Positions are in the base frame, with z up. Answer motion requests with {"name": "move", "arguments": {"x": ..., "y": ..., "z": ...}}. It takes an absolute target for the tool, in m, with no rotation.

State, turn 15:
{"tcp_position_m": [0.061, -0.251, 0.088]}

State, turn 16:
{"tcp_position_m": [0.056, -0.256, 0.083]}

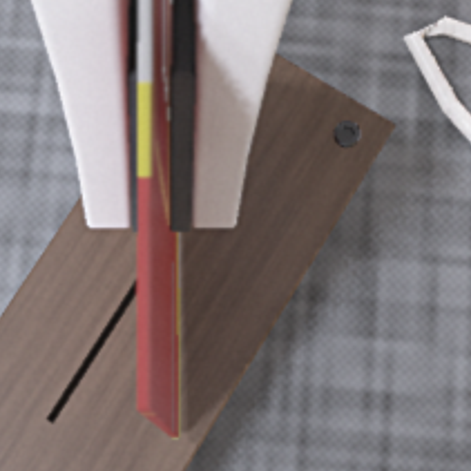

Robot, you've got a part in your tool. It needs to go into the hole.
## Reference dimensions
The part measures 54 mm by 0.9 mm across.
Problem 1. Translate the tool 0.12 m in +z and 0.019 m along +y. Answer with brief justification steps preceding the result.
Now at [0.056, -0.256, 0.083]
Move by [0.000, 0.019, 0.120]
x: 0.056 + 0.000 = 0.056
y: -0.256 + 0.019 = -0.237
z: 0.083 + 0.120 = 0.203
Answer: {"name": "move", "arguments": {"x": 0.056, "y": -0.237, "z": 0.203}}

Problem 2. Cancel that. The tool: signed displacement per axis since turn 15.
[-0.005, -0.005, -0.005]
